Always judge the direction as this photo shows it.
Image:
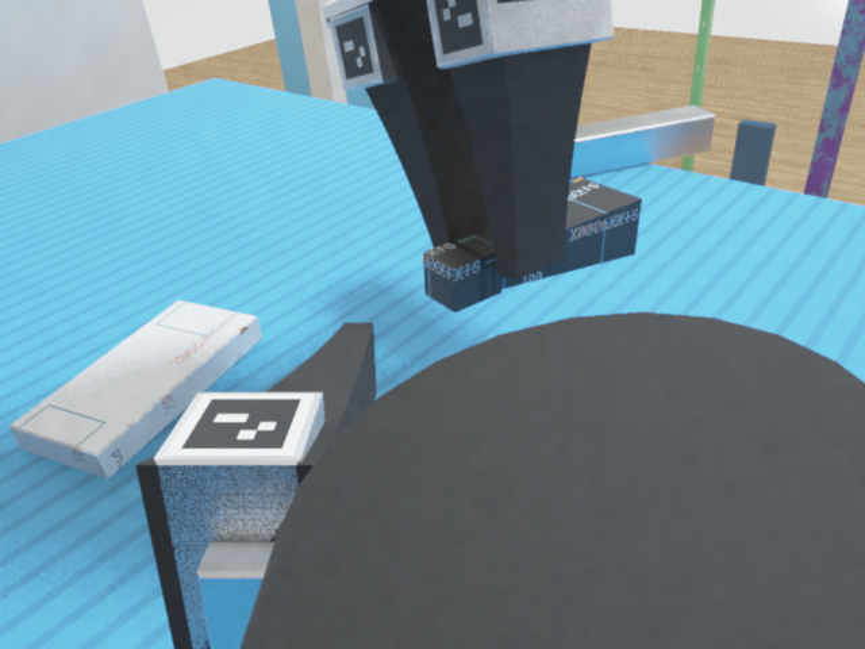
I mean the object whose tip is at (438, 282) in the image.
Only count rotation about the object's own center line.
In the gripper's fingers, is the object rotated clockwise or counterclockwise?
Clockwise
